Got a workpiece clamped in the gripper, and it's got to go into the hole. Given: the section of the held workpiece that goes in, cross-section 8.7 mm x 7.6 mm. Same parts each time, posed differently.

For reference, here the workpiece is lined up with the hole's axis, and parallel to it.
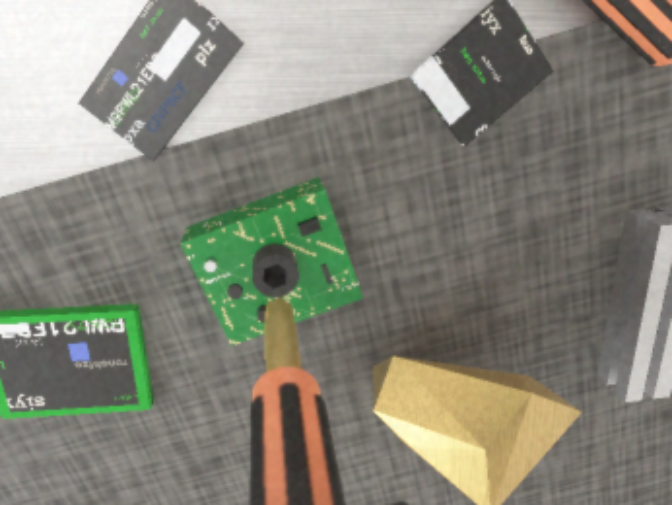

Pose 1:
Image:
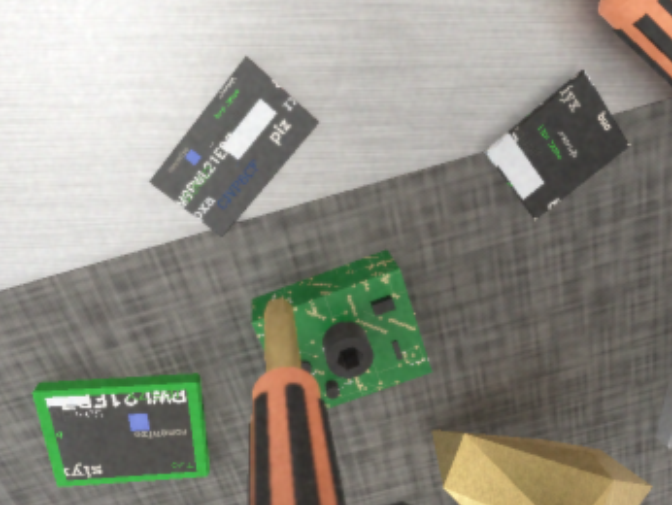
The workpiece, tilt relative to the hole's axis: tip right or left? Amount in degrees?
0 degrees

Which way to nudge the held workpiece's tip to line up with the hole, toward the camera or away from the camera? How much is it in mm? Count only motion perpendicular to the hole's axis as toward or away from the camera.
Away, 28.4 mm

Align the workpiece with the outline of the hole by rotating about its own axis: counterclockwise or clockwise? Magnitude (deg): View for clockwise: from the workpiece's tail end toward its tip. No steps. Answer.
Counterclockwise, 9 degrees

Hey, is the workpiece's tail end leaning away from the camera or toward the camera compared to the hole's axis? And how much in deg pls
0 degrees

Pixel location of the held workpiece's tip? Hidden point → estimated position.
[278, 309]

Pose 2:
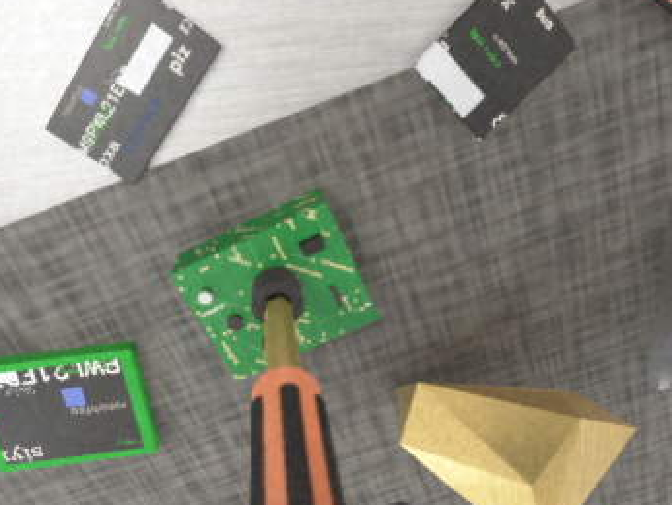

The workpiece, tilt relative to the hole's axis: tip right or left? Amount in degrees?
0 degrees

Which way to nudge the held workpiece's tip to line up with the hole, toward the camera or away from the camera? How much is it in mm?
0.0 mm

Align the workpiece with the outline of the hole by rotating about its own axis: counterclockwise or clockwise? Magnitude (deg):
Counterclockwise, 5 degrees

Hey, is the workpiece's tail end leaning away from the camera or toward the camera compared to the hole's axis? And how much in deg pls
0 degrees

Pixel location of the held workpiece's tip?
[278, 309]

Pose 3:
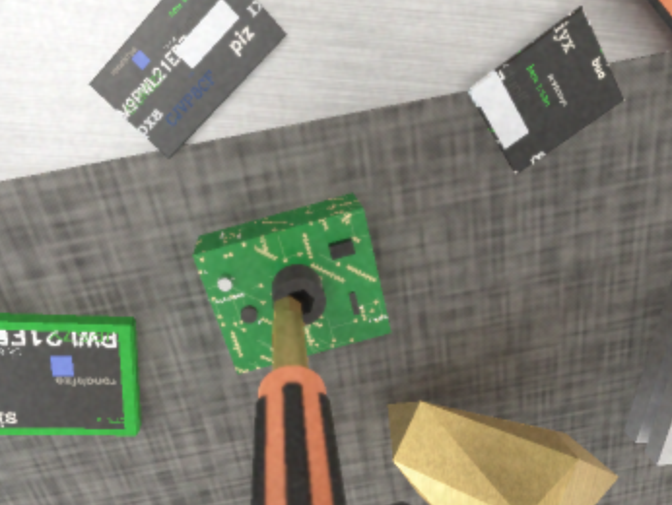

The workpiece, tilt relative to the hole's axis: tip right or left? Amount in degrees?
Right, 2 degrees

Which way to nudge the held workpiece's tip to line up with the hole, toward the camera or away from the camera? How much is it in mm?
Toward, 0.8 mm

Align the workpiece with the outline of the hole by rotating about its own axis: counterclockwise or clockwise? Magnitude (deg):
Clockwise, 9 degrees

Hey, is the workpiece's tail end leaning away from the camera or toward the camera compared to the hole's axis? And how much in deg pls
0 degrees

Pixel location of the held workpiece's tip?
[287, 307]

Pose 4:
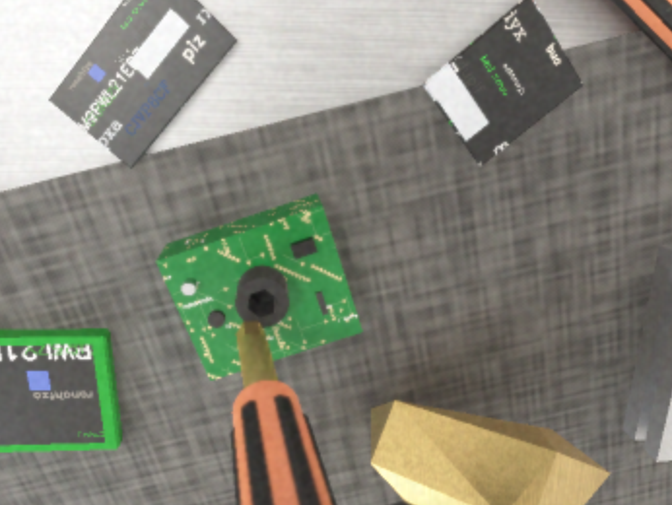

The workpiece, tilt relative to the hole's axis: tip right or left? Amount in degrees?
Left, 6 degrees

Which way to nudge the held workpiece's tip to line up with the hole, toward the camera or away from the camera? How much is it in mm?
Toward, 9.3 mm

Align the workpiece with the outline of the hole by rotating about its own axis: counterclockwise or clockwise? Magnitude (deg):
Counterclockwise, 18 degrees

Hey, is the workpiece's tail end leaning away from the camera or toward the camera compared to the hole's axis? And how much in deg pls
Toward, 2 degrees

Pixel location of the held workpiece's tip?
[250, 332]

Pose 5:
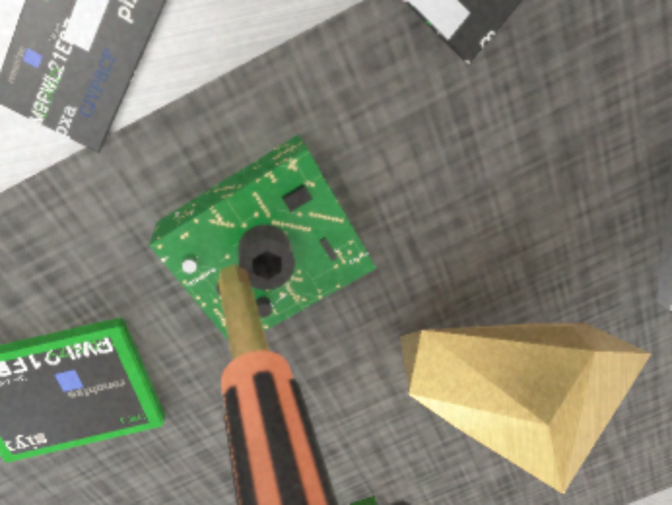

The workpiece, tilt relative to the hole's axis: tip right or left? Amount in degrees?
Left, 6 degrees

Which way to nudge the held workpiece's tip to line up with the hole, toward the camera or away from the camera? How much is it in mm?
Toward, 2.0 mm

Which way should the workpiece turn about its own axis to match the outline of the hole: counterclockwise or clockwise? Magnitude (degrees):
Counterclockwise, 10 degrees

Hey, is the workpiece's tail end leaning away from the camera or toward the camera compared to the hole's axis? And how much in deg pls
Away, 5 degrees

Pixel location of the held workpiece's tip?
[232, 275]

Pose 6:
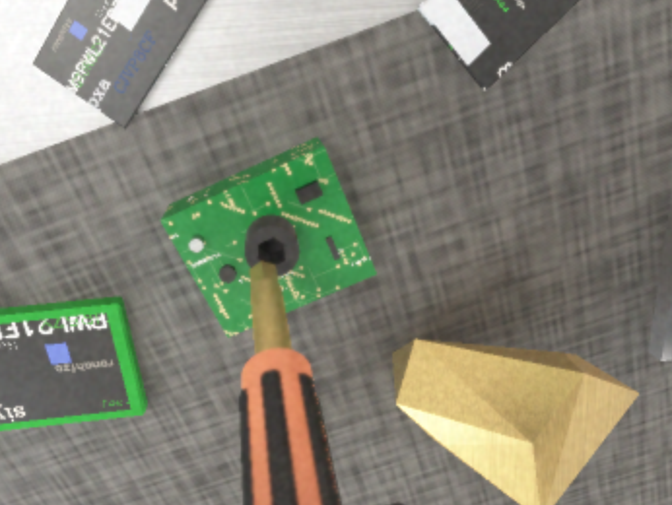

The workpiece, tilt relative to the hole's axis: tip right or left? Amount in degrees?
Left, 3 degrees

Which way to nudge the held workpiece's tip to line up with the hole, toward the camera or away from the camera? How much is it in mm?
Toward, 4.3 mm

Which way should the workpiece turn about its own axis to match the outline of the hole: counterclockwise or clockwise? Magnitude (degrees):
Clockwise, 14 degrees

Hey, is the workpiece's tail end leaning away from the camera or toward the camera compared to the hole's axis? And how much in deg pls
Away, 9 degrees

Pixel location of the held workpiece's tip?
[263, 272]

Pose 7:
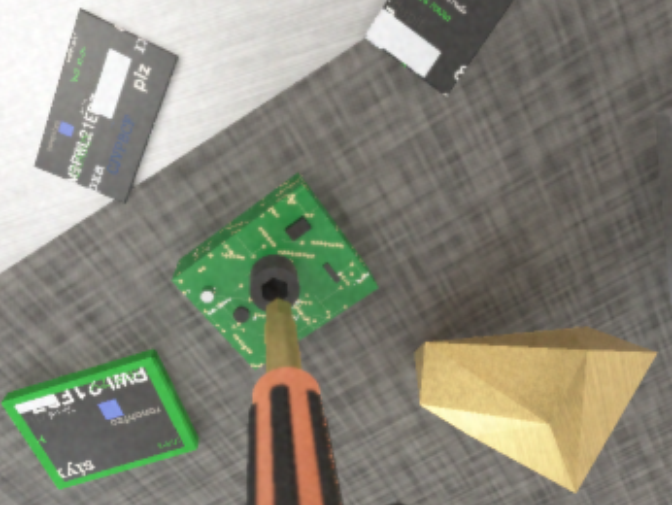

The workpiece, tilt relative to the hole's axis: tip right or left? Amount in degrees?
0 degrees

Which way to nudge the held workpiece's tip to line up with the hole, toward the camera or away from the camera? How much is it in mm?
Toward, 1.5 mm

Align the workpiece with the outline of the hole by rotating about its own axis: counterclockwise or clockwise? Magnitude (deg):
Clockwise, 1 degree

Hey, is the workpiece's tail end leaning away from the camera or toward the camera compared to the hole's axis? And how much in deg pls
0 degrees

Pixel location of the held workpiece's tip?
[279, 310]
